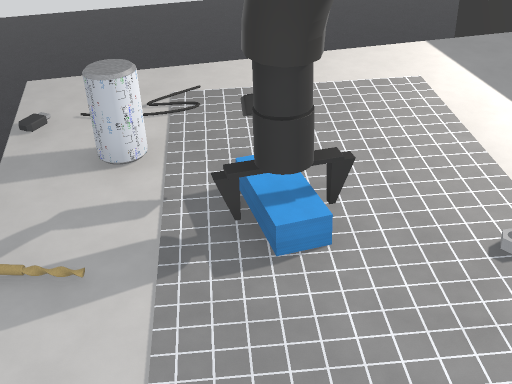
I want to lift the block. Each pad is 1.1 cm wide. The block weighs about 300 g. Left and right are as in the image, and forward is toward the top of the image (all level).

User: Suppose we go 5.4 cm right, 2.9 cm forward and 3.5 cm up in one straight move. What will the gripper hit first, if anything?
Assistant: The block
